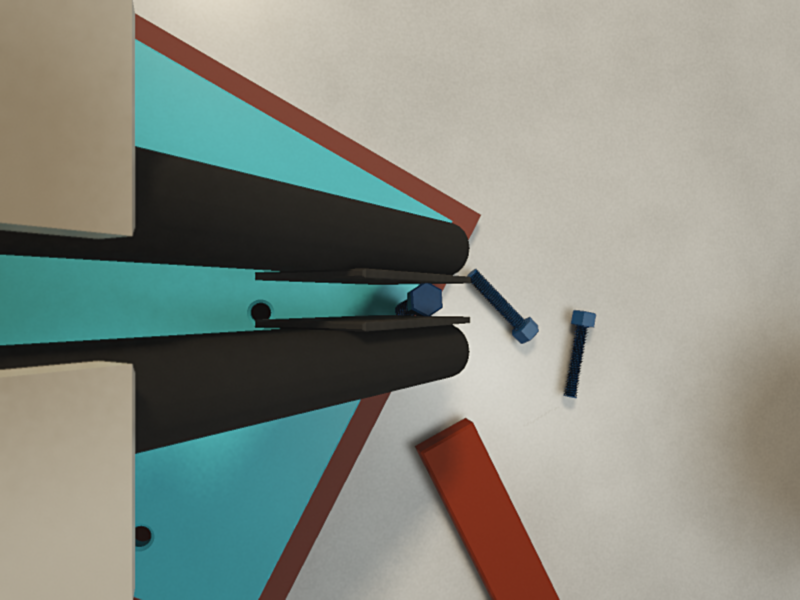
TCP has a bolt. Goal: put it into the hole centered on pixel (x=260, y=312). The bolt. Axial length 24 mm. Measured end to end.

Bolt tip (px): [403, 310]
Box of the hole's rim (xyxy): [250, 302, 271, 323]
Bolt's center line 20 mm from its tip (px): [422, 301]
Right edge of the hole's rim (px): [271, 312]
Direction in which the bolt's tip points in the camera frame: [-0.19, 0.11, 0.98]
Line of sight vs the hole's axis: 2°
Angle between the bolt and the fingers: 43°
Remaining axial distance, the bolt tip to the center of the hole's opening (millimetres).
Hard to tell from nearly end-on: roughly 0 to 14 mm. A side view would settle it.
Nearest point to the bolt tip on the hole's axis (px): [260, 313]
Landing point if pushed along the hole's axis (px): [401, 310]
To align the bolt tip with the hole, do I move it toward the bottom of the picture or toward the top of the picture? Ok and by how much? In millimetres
0 mm
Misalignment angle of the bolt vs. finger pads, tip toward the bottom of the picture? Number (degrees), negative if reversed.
6
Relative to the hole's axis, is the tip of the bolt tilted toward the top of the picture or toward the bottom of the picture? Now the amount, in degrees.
Down, 6°
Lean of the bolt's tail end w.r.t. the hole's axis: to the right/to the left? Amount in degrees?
Left, 1°
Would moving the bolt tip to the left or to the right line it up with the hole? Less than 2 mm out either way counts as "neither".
Left
